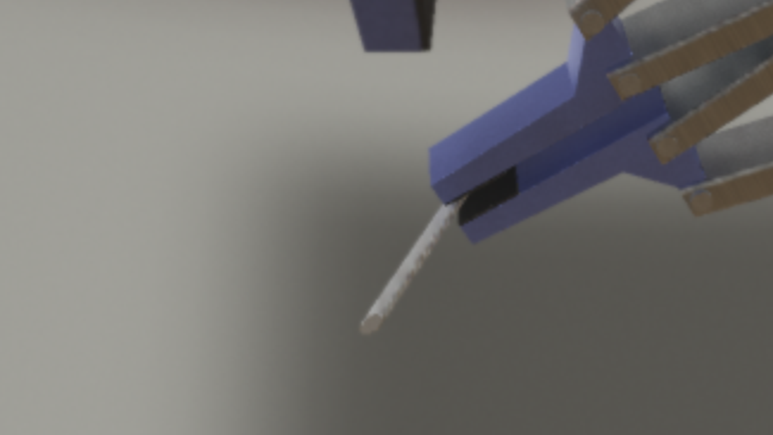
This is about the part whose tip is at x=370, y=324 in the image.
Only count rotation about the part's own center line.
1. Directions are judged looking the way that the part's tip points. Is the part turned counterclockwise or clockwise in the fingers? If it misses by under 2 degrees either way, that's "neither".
Clockwise
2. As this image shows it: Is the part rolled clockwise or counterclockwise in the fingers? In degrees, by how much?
23.3 degrees counterclockwise
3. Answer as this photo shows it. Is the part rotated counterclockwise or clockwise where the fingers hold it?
Counterclockwise
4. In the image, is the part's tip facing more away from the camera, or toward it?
Toward
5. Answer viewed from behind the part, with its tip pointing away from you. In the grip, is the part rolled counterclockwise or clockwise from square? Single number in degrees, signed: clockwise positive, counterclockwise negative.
+23.3
